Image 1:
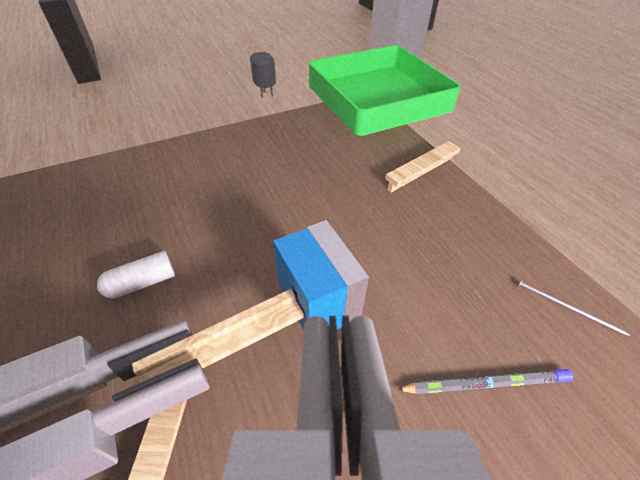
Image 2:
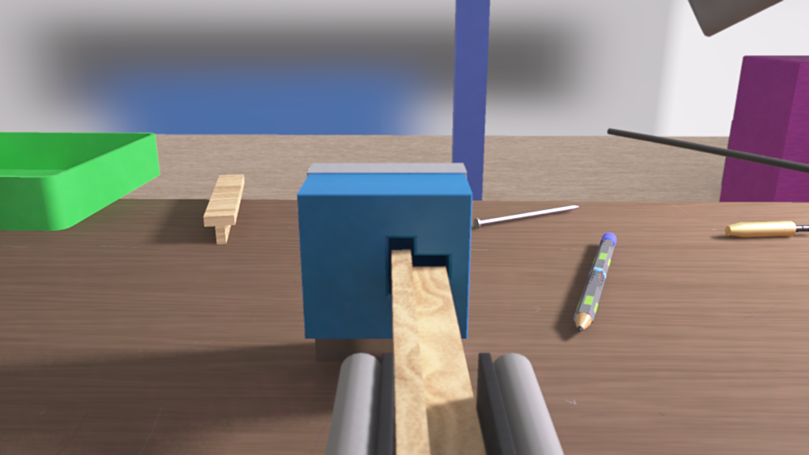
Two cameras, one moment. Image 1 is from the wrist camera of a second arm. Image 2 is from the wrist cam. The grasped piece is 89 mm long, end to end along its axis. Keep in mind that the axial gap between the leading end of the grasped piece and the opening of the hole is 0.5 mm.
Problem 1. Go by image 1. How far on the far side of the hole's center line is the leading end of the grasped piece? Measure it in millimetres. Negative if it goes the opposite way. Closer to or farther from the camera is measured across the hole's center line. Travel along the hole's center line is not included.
1.7
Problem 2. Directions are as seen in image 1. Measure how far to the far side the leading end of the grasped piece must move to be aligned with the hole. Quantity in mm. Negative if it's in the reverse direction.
-1.7
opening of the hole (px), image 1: (298, 303)
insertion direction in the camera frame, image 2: [0.00, -0.31, 0.95]
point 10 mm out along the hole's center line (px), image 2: (419, 281)
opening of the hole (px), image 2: (418, 267)
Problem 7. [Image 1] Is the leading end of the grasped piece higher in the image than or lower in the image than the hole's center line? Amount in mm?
1.0 mm lower
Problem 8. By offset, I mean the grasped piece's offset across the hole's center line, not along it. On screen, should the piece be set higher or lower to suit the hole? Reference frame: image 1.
higher
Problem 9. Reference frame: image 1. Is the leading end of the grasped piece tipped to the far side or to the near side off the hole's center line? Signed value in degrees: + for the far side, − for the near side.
-1
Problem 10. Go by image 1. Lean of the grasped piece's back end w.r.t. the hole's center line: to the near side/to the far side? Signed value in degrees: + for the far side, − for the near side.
1
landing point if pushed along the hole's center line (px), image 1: (298, 305)
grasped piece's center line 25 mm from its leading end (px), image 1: (257, 324)
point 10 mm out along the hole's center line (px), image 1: (282, 310)
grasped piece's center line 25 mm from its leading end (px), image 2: (423, 318)
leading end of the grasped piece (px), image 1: (297, 305)
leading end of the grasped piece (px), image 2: (418, 274)
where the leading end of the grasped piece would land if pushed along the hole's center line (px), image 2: (418, 274)
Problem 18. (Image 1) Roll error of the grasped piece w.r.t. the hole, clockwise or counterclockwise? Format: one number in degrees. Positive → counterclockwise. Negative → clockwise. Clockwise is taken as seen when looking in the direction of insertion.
0
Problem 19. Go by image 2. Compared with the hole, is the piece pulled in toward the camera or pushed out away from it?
Pushed out
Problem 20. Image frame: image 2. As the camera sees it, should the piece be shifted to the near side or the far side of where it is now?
the near side
